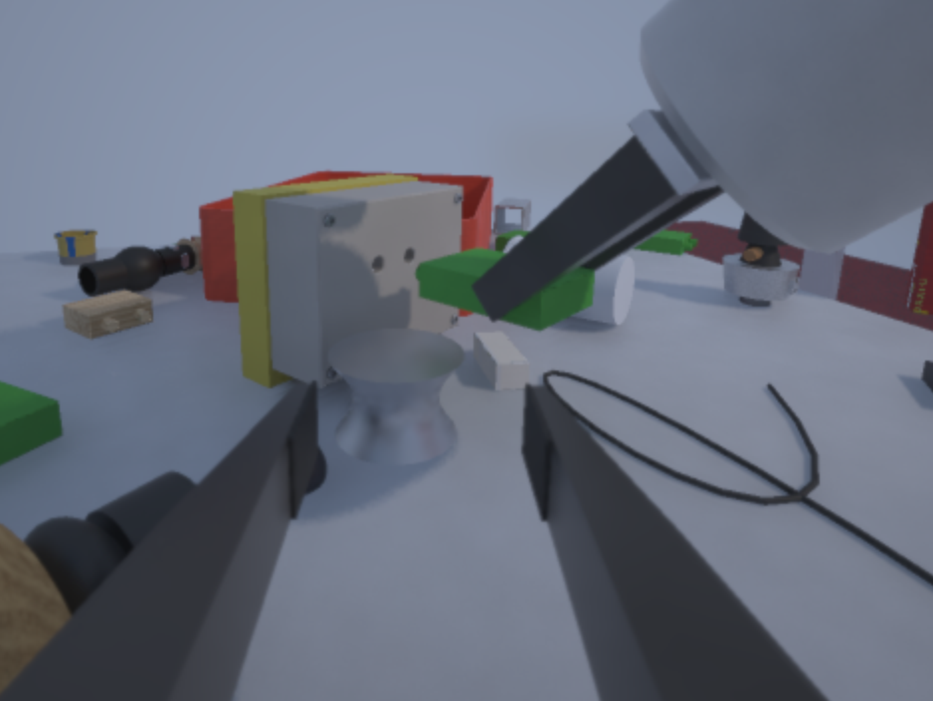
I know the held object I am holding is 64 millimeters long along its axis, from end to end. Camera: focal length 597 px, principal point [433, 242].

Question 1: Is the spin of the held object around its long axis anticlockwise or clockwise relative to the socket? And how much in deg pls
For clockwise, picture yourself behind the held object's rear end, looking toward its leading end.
0 deg
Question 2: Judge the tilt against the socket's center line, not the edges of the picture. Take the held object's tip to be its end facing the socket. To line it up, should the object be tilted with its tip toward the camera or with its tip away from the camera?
Tilt it 3° with its tip toward the camera.
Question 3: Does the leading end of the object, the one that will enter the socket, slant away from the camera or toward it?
away
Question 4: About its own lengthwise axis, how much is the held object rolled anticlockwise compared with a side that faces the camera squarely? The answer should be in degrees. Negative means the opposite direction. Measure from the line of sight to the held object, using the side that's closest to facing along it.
+19
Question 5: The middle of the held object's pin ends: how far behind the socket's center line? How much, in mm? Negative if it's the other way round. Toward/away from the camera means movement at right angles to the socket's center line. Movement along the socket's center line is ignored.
+2
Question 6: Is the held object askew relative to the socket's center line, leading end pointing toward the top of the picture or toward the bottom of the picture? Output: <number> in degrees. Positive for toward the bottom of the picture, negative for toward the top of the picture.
-1
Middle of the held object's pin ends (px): [436, 267]
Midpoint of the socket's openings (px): [394, 260]
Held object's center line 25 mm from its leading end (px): [482, 278]
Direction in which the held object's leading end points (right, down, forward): [-0.76, -0.15, 0.64]
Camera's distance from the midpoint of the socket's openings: 27.2 cm
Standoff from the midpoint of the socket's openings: 22 mm
